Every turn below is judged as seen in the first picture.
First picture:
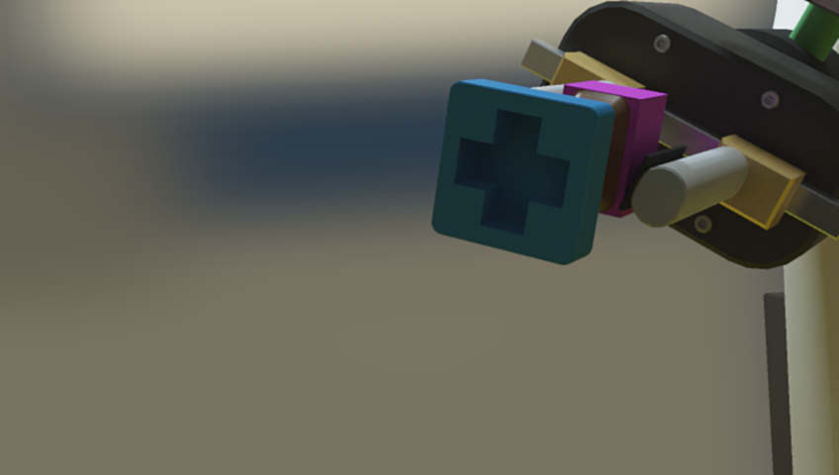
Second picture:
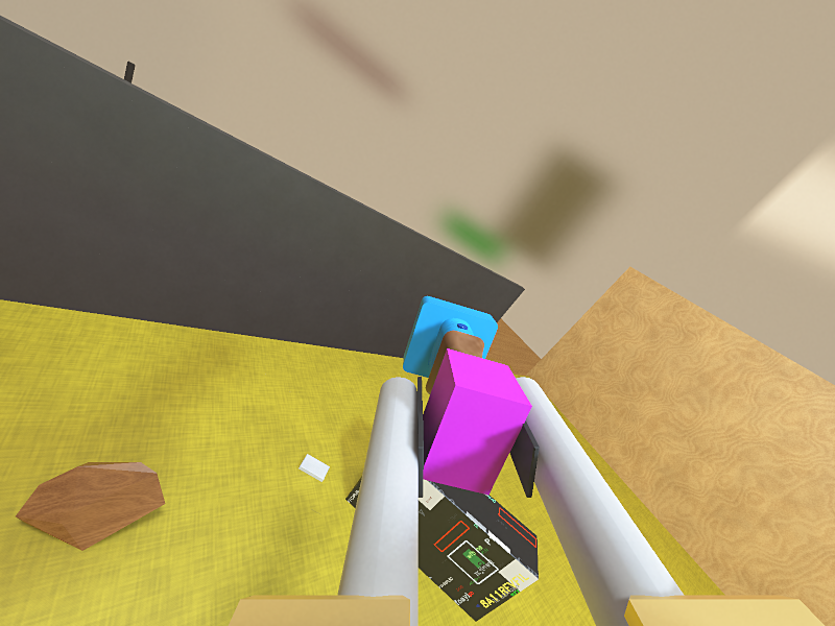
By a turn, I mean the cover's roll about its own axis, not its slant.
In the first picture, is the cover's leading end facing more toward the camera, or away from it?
Toward
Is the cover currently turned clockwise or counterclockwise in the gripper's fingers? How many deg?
Counterclockwise, 17°
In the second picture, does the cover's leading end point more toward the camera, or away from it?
Away
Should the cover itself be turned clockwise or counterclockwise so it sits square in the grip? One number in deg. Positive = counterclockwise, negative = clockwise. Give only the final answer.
-17
